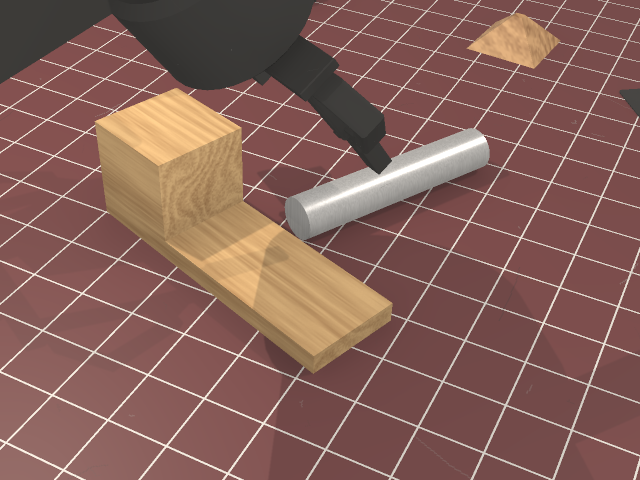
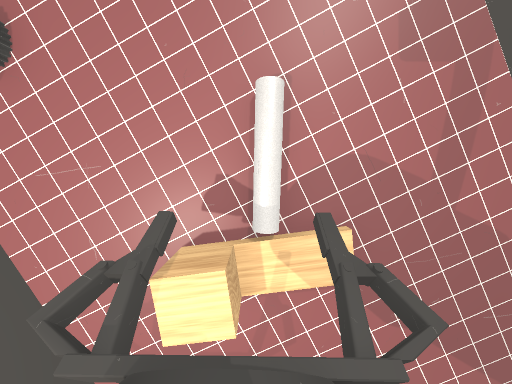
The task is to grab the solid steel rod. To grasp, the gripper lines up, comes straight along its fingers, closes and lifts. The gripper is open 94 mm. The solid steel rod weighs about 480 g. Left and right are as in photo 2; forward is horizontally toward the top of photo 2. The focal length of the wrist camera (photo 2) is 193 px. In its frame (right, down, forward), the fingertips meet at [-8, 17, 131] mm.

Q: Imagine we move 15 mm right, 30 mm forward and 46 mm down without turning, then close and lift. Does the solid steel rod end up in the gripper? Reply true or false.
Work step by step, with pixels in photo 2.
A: Open fingertips: [211, 171] and [316, 172]
Their height above the table: 14 mm
Way in: clear.
The fingers overlap it by 16 mm from their tips.
Width at the pads: 24 mm
Once gripped, the pads press on it head-on.
Weight: about 480 g
Center of mass: [267, 159]
The pads can hold that.
Answer: true

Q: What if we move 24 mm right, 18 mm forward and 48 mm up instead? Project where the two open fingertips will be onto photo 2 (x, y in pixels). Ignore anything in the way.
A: [180, 200] and [406, 202]

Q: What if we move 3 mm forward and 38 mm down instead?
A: [193, 201] and [301, 202]

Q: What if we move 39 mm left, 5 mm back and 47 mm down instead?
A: [155, 208] and [256, 209]
